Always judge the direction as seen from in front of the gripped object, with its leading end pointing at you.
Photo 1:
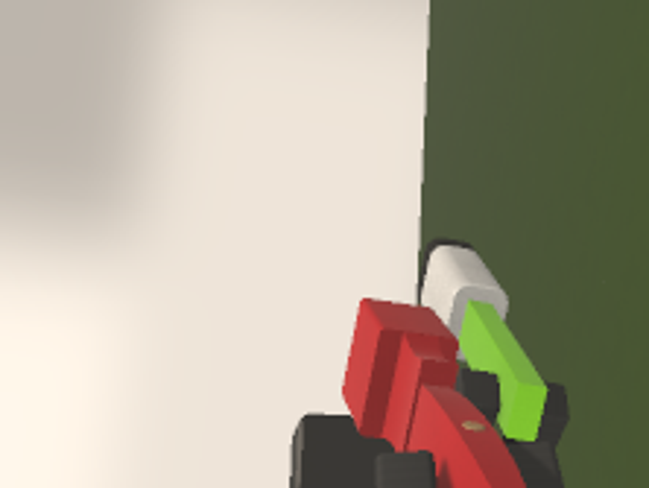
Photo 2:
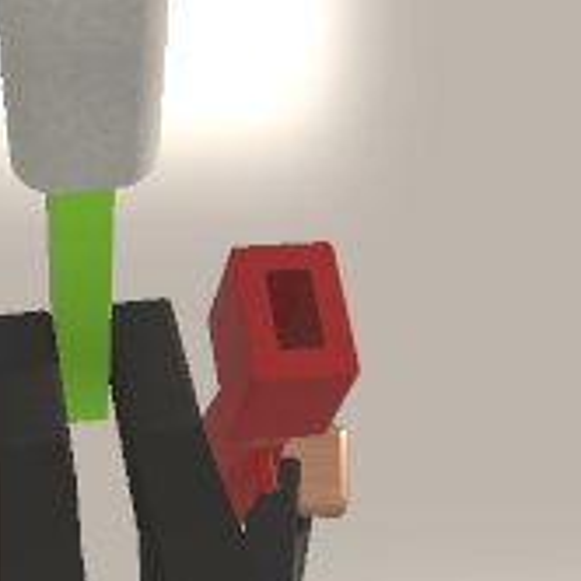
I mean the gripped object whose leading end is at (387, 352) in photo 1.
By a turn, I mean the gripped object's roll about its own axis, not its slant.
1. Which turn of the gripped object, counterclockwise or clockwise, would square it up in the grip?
clockwise
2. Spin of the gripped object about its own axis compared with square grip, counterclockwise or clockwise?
counterclockwise
